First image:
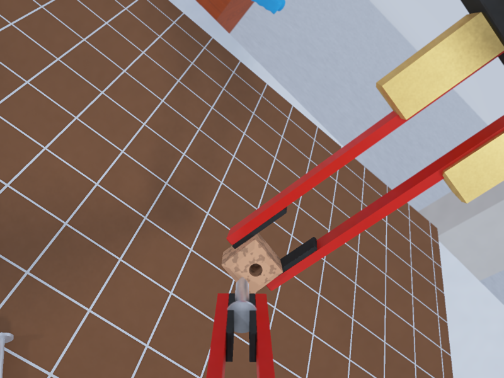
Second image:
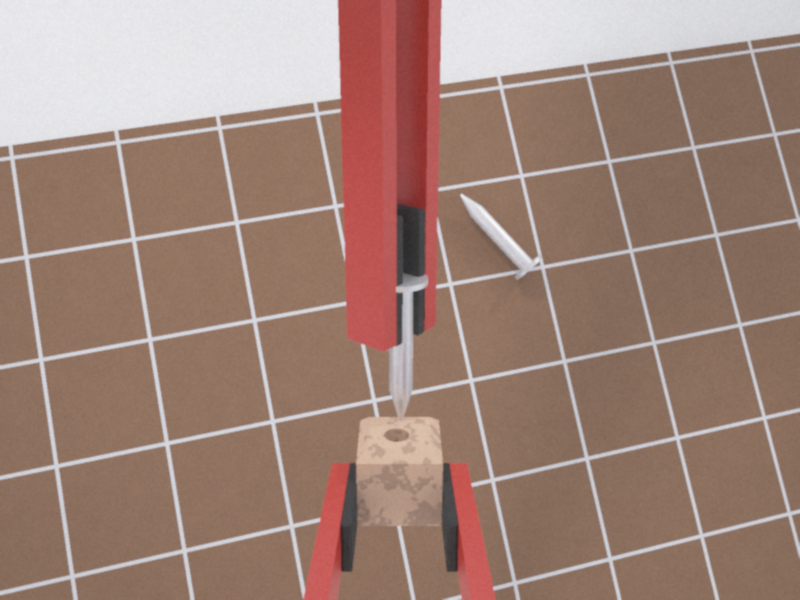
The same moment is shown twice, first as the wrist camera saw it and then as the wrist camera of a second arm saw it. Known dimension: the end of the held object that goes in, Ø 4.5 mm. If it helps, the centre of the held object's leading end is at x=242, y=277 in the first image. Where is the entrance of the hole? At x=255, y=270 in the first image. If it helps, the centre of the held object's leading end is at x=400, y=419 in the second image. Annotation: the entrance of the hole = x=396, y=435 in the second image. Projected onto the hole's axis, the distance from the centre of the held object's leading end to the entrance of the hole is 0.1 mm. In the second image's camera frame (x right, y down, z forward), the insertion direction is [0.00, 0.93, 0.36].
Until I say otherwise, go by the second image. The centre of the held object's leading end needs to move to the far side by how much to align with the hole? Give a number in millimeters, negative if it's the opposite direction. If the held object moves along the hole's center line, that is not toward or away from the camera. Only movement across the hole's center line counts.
-5.4
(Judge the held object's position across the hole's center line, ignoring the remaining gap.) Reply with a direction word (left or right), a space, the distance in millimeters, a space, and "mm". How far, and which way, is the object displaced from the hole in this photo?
right 0.8 mm
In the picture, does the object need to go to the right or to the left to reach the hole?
It needs to go to the left.
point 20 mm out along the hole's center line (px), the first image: x=257, y=294
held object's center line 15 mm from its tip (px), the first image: x=242, y=295
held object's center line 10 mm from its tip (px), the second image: x=401, y=374
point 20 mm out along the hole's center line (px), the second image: x=396, y=340
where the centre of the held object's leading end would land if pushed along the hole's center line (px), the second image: x=400, y=420
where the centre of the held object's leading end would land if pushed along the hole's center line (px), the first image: x=242, y=277
